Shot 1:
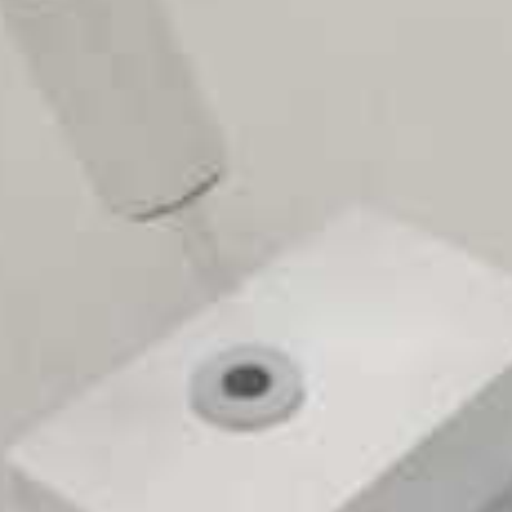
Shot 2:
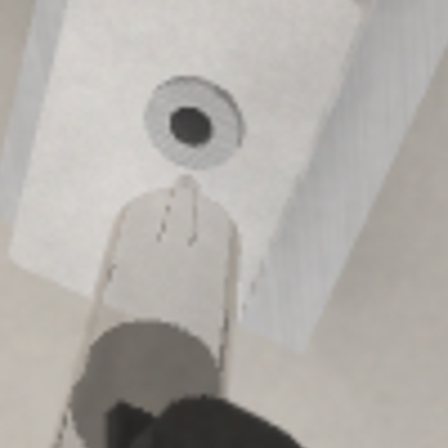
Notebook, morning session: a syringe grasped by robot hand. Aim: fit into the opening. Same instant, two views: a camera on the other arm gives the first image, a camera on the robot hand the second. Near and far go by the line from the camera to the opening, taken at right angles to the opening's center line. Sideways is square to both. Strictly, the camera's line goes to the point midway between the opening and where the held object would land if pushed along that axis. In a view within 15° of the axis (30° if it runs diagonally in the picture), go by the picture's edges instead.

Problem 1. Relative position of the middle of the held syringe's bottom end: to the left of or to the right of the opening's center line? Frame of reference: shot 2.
Right
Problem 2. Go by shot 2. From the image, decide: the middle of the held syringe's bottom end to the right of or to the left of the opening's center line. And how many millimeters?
3.9 mm right
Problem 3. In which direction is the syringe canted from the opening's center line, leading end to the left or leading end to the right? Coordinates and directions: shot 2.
Left
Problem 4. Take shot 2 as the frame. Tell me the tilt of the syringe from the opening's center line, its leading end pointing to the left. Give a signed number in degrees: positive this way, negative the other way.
8
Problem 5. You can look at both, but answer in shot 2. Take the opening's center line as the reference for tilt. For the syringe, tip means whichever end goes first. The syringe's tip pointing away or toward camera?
away
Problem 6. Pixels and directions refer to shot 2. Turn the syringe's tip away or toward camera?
toward
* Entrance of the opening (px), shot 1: [246, 381]
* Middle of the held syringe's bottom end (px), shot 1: [225, 291]
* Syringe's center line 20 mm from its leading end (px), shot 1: [162, 168]
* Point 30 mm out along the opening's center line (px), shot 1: [231, 184]
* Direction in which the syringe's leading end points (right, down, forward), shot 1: [0.31, 0.70, 0.64]
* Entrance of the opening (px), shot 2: [191, 126]
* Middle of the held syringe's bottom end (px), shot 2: [185, 186]
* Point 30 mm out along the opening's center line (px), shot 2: [112, 242]
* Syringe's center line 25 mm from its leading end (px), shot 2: [170, 269]
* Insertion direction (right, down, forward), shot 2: [0.36, -0.70, 0.62]
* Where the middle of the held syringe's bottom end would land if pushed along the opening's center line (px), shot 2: [213, 143]
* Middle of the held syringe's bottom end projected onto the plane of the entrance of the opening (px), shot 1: [231, 364]
